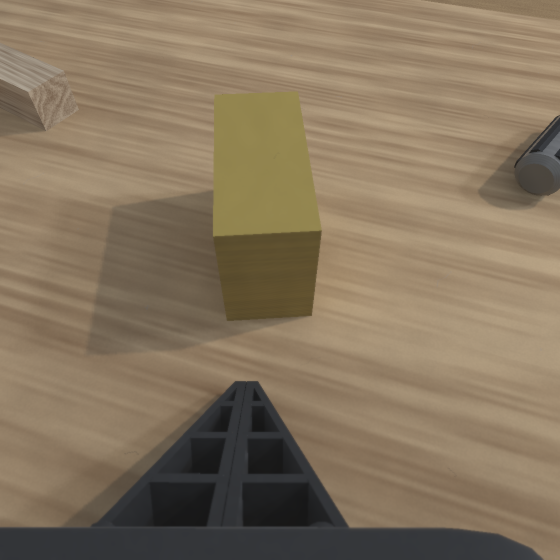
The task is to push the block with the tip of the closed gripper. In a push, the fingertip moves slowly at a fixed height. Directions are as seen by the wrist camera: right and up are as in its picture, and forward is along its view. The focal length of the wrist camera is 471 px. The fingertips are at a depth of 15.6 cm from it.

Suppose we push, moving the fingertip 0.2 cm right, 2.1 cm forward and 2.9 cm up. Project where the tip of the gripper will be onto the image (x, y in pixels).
(256, 297)

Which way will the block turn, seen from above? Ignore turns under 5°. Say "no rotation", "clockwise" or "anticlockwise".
no rotation
